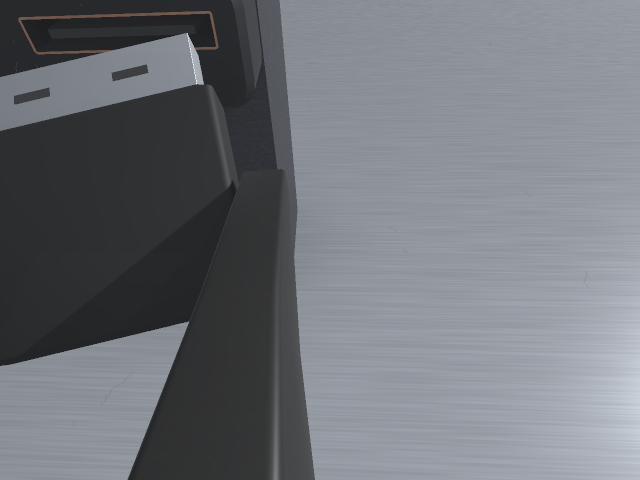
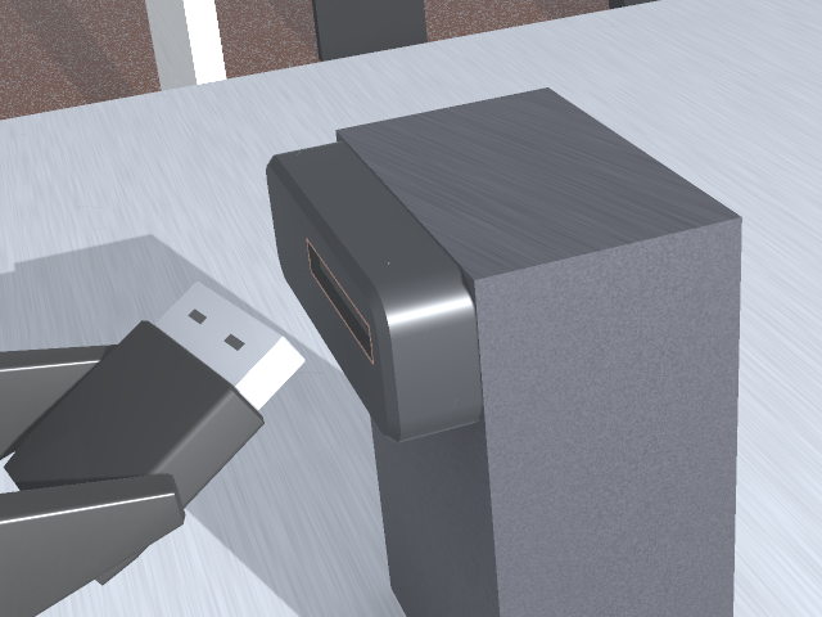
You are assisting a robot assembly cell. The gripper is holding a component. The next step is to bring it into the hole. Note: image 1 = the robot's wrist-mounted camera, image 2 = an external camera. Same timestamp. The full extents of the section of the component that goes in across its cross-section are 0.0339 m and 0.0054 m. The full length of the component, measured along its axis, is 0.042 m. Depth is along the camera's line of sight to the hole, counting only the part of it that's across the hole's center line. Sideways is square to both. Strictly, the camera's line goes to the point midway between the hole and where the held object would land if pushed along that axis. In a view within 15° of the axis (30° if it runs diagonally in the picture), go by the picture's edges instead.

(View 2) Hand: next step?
Tilt the component's rear end 32.7° toward the top of the picture, pivoting on its leading end. Twist it 3.8° clockwise, as seen from its rear end. Then slide it straight in.
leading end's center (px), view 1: (88, 68)
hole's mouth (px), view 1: (120, 33)
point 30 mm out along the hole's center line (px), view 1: (41, 121)
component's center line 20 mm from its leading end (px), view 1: (101, 184)
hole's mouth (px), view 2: (338, 297)
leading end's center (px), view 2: (248, 317)
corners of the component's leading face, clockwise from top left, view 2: (197, 280), (283, 335), (306, 360), (217, 302)
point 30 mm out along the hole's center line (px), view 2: (146, 341)
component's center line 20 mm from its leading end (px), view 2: (155, 413)
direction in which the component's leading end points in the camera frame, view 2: [0.67, -0.72, 0.18]
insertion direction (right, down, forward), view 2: [0.94, -0.22, 0.25]
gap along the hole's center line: 1.4 cm
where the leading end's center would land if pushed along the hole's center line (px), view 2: (337, 297)
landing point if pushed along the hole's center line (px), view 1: (119, 33)
